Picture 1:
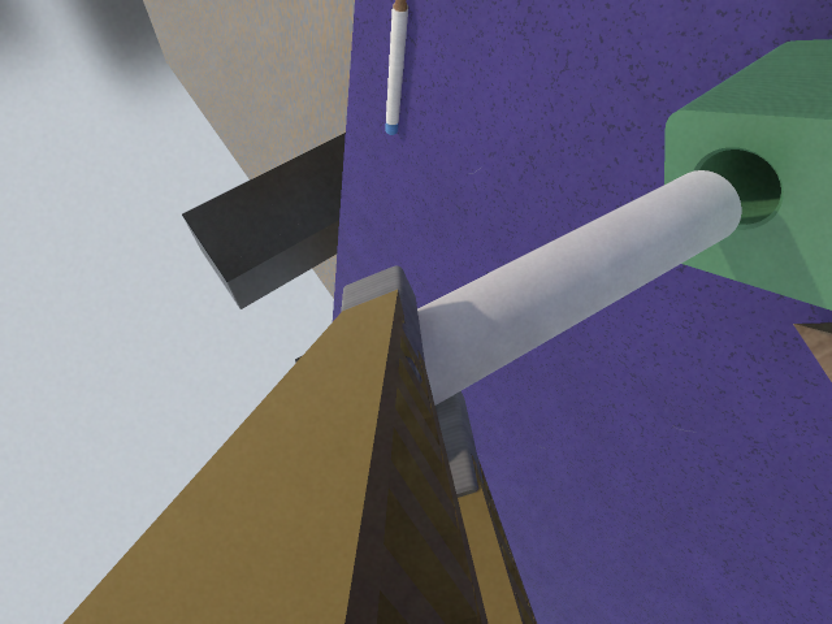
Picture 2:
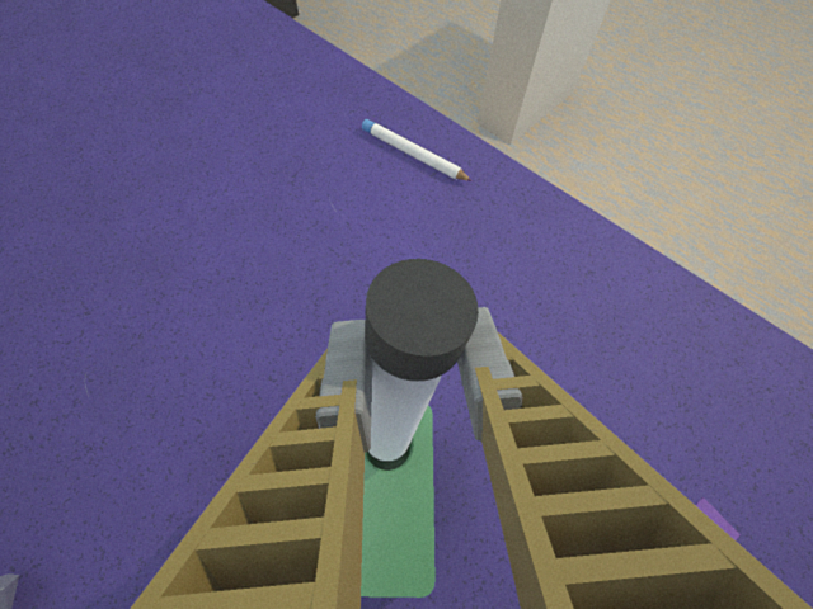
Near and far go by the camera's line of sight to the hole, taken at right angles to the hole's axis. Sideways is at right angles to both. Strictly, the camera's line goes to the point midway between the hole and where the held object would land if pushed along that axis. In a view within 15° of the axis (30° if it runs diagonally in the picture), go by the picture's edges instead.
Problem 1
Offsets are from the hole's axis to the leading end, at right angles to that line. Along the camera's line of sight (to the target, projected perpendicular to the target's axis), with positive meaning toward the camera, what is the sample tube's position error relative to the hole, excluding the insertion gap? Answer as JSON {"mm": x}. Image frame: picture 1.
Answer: {"mm": -1.0}
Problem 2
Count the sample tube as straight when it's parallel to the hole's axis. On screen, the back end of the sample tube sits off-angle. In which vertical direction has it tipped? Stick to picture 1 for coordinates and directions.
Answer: Up
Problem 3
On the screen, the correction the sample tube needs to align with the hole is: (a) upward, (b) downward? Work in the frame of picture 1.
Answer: (b) downward
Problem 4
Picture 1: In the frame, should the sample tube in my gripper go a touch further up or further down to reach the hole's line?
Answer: down
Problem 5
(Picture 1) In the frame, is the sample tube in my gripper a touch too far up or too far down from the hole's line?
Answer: up
